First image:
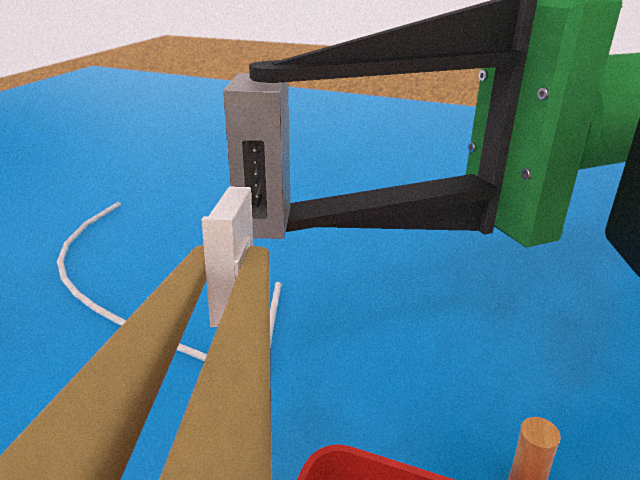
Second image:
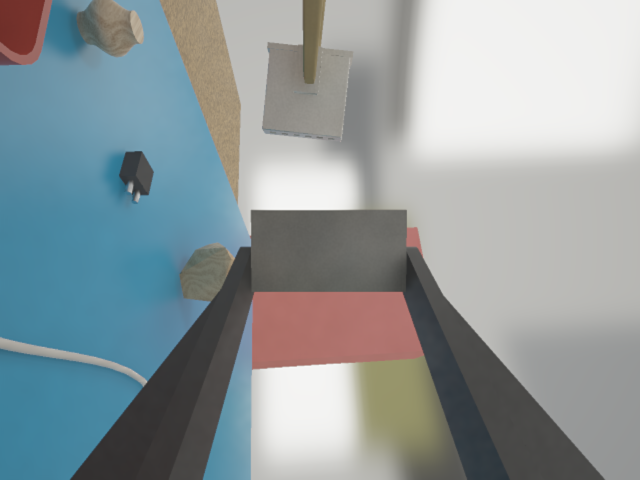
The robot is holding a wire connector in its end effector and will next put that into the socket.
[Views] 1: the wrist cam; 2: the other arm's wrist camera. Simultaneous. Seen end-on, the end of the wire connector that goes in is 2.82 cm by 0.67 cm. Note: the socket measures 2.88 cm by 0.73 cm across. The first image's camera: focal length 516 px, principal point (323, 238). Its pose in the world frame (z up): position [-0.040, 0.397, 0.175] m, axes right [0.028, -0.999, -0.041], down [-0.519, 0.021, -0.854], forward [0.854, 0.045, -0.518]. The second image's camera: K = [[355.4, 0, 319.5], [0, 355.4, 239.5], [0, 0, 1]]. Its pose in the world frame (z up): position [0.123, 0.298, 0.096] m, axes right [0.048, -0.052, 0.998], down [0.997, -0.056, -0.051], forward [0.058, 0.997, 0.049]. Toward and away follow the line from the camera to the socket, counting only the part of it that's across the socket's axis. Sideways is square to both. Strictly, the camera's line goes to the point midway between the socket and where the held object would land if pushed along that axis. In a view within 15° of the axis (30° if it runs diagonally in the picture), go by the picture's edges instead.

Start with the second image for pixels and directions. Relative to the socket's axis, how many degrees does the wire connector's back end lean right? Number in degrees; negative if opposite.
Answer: 6
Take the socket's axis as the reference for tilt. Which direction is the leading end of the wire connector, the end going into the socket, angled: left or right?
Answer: left
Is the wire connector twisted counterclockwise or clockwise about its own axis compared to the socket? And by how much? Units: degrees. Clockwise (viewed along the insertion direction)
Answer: 0 deg
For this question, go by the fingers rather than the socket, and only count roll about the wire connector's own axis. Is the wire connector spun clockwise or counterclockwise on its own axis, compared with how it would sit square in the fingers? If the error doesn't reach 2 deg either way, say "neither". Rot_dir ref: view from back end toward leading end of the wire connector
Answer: neither
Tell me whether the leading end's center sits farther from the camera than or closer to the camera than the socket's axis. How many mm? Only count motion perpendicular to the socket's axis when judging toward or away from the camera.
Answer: 0.5 mm farther
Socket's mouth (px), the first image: (255, 181)
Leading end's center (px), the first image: (241, 231)
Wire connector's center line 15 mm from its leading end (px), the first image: (232, 252)
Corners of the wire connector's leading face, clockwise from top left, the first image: (228, 186), (251, 186), (254, 274), (233, 273)
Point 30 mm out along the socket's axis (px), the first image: (240, 220)
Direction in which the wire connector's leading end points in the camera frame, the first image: [0.03, -0.38, 0.92]
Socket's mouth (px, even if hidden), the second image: (317, 210)
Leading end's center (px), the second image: (302, 135)
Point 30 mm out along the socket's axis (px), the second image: (317, 125)
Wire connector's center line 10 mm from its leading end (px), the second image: (305, 107)
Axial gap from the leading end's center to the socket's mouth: 26.6 mm
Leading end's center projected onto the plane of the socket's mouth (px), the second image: (302, 210)
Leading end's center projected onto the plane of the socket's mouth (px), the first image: (254, 195)
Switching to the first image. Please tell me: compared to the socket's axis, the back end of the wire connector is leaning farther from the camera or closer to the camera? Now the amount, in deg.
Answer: 6 deg closer
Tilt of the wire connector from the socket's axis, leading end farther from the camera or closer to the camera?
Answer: Farther
